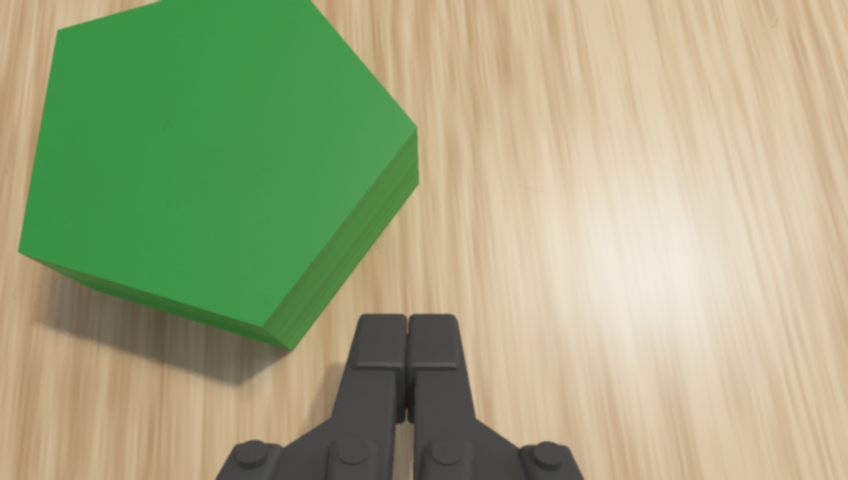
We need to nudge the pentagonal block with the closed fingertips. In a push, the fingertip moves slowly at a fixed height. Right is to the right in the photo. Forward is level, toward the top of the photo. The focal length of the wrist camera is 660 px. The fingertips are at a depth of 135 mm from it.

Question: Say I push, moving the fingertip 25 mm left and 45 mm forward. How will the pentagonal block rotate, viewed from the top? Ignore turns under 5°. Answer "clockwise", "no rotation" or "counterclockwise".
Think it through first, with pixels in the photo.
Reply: The push goes from (408, 342) to (299, 143).
In the photo, it goes mostly up.
The center of mass is at (228, 162). Projected to the push's height, it's at (224, 155).
The push's line passes right of the center of mass.
Pushing up, right of the center of mass, turns it counterclockwise.
Answer: counterclockwise
